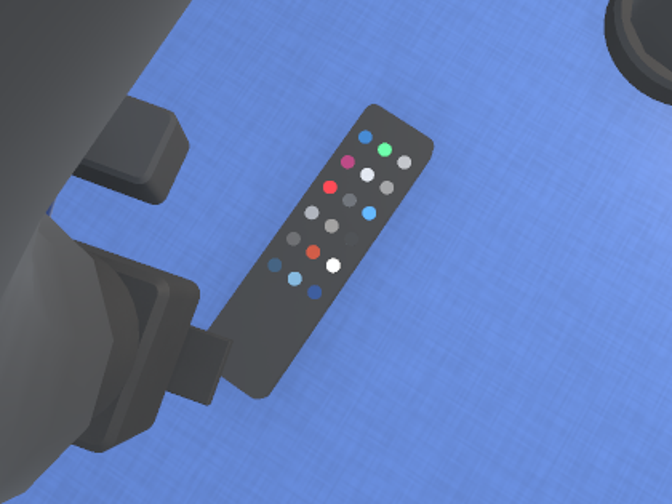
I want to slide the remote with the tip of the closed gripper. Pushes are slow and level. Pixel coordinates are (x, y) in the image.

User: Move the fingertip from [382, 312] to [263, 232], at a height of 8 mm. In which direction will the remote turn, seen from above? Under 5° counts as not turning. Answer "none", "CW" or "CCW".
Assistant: CW
